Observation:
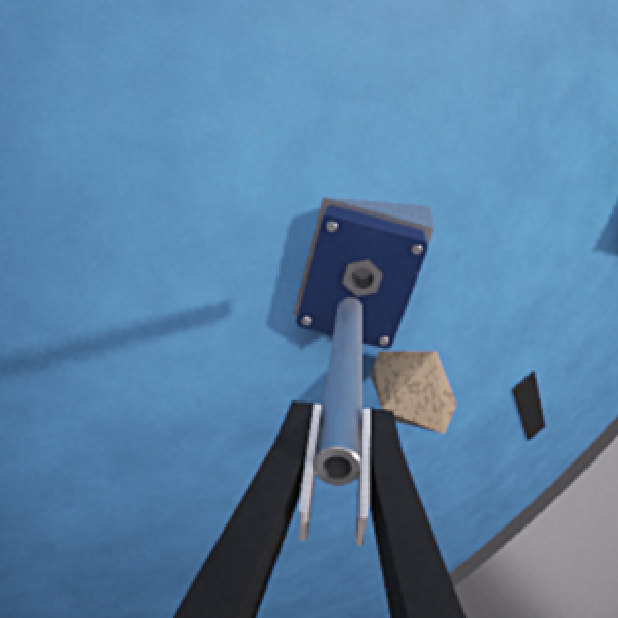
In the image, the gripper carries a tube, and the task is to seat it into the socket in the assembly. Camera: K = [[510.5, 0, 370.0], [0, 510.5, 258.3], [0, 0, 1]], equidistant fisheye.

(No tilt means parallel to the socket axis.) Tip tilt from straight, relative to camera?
13° away from the camera.

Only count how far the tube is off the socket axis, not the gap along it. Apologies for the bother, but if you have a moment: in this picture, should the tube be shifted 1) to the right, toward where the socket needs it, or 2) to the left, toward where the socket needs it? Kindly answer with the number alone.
1
